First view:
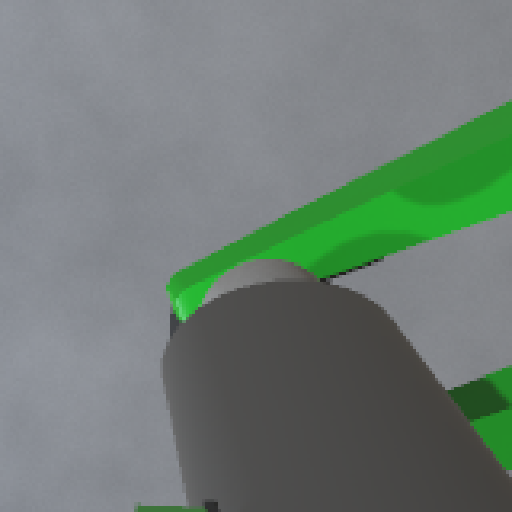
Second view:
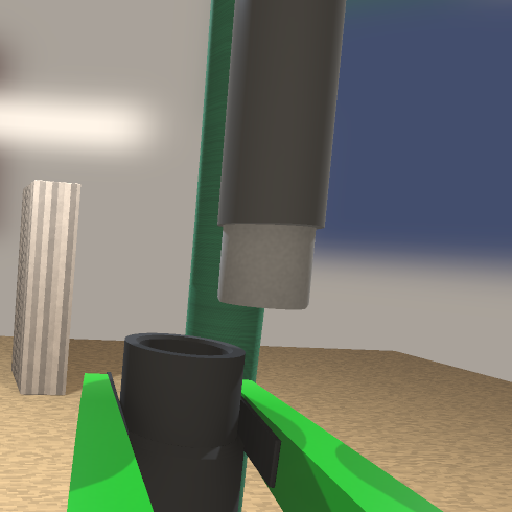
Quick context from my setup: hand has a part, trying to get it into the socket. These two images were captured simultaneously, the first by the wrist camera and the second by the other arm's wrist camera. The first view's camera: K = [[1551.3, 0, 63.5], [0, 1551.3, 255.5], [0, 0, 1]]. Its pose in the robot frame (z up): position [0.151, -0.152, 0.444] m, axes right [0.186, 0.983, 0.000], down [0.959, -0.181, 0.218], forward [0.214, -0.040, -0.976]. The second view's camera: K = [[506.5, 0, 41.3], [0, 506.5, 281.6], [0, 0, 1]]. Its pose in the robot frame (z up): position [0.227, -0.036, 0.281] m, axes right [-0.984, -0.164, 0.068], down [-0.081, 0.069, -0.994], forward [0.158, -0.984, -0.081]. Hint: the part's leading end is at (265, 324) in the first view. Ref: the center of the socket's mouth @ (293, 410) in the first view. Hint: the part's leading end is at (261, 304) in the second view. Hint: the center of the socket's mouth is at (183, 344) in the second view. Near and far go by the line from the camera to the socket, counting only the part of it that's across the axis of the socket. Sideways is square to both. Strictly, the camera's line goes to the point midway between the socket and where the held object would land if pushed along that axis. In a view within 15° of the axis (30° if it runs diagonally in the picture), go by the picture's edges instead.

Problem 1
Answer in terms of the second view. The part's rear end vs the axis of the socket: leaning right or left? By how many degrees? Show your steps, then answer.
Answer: Tip at (261, 304)
50 mm back along its center line: (284, 32)
If it were straight, that would be at (289, 31)
The difference has a component of 4.9 px left
At about 6.05 px/mm, that's 4.9 / 6.05 = 0.8 mm
Its rear end leans asin(0.8 / 50) = 1° that way, so its tip points right
Answer: Left, 1°

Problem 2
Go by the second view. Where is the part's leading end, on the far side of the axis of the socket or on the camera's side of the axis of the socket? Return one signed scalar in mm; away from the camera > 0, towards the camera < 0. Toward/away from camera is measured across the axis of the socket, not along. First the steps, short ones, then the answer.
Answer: The second view: tip at (261, 304), socket at (183, 344)
The first view: tip at (265, 324), socket at (293, 410)
Let g be the gap along the axis, d the offset away from the second view's camera, and s the offset to the right in the second view
s ≈ 13.2 mm
In the second view it looks 9.3 mm out along the axis: 0.98 g + 0.18 d - 0.01 s = 9.3
In the first view it looks 1.3 mm across the axis (right is positive): -0.9 d + 0.44 s = 1.3
Solving: g = 8.7 mm, d = 5.0 mm
Answer: 5.0

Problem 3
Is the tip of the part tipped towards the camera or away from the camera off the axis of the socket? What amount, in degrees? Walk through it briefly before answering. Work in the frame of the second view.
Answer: If it were straight, the part would be seen about 85° from end-on
It's seen about 85° from end-on
Its rear end leans 85 - 85 = 0°
Answer: 0°
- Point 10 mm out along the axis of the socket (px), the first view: (306, 437)
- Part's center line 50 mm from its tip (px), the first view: (340, 489)
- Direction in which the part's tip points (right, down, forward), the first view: [0.00, -0.23, 0.97]
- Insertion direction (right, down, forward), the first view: [0.00, -0.22, 0.98]
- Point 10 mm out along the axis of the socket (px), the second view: (187, 292)
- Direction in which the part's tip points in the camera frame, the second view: [-0.05, 1.00, 0.07]
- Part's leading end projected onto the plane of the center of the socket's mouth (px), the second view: (256, 349)
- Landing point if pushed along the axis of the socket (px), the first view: (256, 305)

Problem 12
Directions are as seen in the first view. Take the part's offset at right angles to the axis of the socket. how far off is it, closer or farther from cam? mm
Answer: closer, 14.1 mm

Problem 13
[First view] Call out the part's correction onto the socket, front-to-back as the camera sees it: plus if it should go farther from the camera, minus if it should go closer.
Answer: +14.1 mm
